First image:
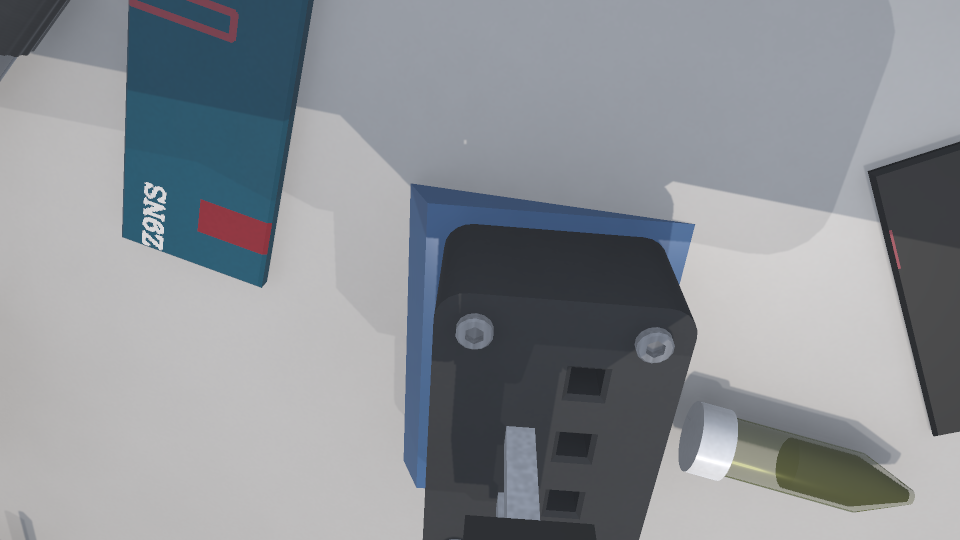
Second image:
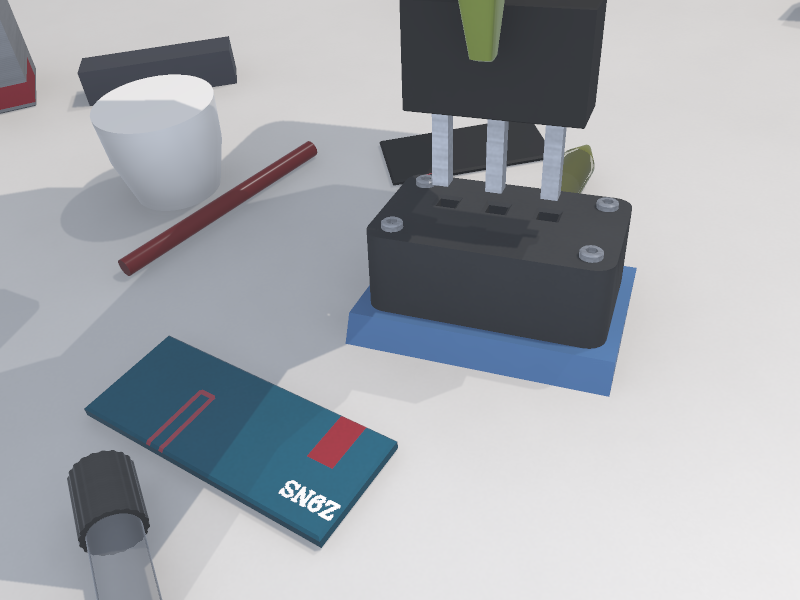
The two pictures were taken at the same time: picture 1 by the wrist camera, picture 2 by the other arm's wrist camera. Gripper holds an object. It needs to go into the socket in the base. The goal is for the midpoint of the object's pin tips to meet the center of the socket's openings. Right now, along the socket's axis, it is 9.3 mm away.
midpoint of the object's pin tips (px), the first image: [510, 502]
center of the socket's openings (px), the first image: [574, 448]
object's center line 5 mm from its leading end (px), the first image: [510, 532]
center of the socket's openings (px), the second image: [496, 207]
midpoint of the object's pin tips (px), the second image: [495, 189]
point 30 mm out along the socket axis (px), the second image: [501, 80]
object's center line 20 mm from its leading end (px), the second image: [499, 99]
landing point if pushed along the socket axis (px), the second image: [493, 227]
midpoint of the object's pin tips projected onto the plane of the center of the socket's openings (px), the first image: [509, 452]
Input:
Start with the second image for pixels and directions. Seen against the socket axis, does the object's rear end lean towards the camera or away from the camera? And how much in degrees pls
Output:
0°
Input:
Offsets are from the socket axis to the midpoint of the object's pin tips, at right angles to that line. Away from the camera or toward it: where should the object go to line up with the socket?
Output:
Away from it
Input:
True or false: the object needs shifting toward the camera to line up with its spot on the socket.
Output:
False
